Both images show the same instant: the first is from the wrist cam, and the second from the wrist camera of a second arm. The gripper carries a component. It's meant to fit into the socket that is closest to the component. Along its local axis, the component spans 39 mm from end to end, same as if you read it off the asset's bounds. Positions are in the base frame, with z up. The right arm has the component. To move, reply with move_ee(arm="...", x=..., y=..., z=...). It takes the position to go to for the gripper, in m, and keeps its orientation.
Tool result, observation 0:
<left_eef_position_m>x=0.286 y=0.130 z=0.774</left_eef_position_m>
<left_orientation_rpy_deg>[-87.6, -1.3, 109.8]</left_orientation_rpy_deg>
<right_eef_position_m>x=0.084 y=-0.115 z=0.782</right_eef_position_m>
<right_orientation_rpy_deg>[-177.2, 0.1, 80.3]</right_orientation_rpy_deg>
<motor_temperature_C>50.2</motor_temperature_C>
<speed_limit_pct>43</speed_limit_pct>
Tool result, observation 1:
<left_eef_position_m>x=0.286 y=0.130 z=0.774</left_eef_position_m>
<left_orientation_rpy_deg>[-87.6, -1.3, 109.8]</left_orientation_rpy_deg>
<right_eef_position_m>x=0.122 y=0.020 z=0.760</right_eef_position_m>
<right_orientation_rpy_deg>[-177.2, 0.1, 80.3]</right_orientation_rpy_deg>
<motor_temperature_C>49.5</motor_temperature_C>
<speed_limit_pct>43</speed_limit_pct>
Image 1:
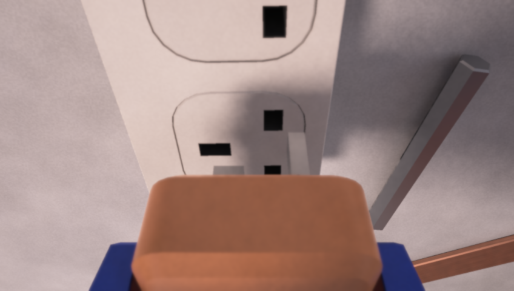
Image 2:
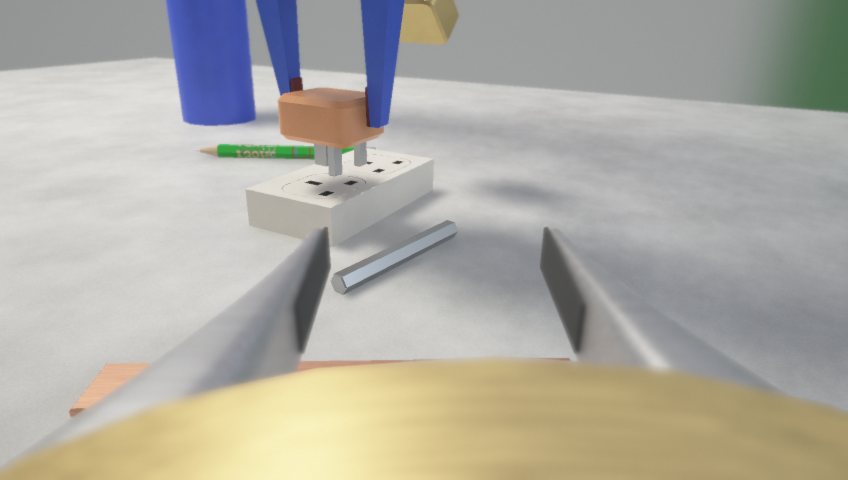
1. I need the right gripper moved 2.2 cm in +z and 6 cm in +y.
move_ee(arm="right", x=0.122, y=0.080, z=0.782)
